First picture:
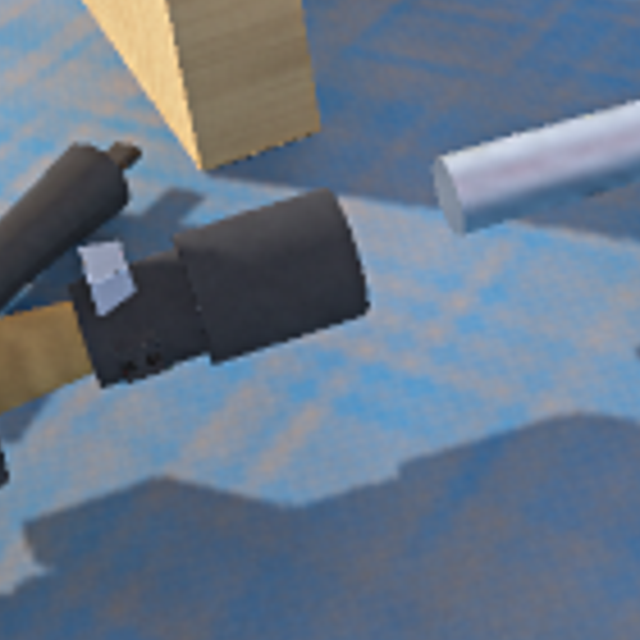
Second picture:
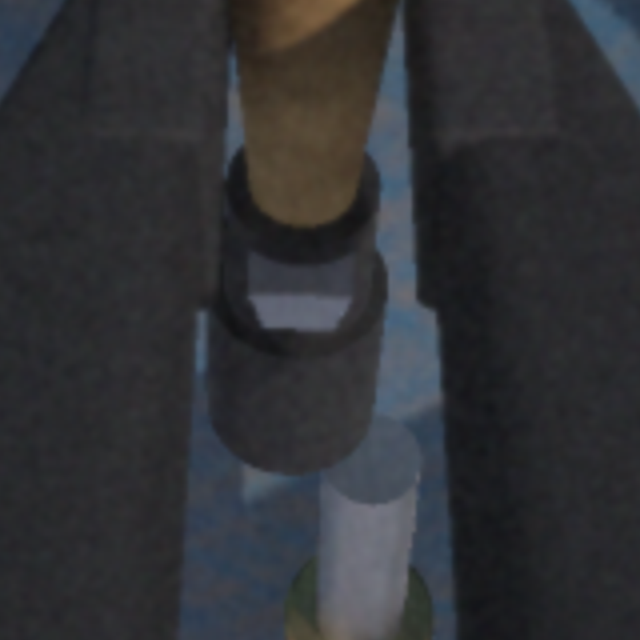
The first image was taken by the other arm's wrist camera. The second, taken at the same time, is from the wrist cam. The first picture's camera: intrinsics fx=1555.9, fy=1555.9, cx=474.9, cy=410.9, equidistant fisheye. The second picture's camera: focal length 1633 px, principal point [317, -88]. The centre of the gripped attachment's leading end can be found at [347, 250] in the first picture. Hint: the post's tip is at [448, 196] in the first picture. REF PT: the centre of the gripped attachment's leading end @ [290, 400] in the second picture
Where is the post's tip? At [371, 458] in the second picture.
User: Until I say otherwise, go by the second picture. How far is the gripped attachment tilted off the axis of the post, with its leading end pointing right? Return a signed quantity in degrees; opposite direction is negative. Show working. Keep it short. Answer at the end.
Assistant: Leading end at [290, 400]
30 mm back along its center line: [304, 158]
If it were straight, that would be at [293, 168]
The difference has a component of 10.0 px right
At about 14.67 px/mm, that's 10.0 / 14.67 = 0.7 mm
Its rear end leans asin(0.7 / 30) = 1° that way, so its leading end points left
=> -1
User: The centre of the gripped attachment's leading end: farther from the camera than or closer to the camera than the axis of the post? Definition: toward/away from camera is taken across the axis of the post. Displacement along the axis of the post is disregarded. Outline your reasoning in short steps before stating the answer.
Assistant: The second picture: leading end at [290, 400], post at [371, 458]
The first picture: leading end at [347, 250], post at [448, 196]
Let g be the gap along the axis, d the offset away from the second picture's camera, and s the offset to the right in the second picture
s ≈ -7.0 mm
In the second picture it looks 3.8 mm out along the axis: 0.48 g + 0.88 d + 0.04 s = 3.8
In the first picture it looks 11.1 mm out along the axis: 0.97 g + 0.16 d + 0.2 s = 11.1
Solving: g = 13.3 mm, d = -2.6 mm
=> Closer
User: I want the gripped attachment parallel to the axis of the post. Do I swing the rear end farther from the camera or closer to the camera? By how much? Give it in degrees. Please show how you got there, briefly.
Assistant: Leading end at [290, 400]
30 mm back along its center line: [304, 158]
If it were straight, that would be at [293, 168]
The difference has a component of 10.9 px farther from the camera
At about 11.69 px/mm, that's 10.9 / 11.69 = 0.9 mm
Its rear end leans asin(0.9 / 30) = 2° that way, so its leading end points closer to the camera
=> 2 deg closer
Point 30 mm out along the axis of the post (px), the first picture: [175, 280]
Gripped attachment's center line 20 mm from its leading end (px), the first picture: [155, 312]
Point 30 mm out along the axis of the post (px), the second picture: [387, 256]
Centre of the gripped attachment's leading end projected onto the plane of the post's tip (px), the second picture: [289, 482]
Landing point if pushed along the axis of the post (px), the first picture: [471, 212]
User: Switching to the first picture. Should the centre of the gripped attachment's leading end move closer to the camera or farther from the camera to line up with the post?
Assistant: Farther
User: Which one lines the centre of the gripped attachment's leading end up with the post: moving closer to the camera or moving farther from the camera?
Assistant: Farther
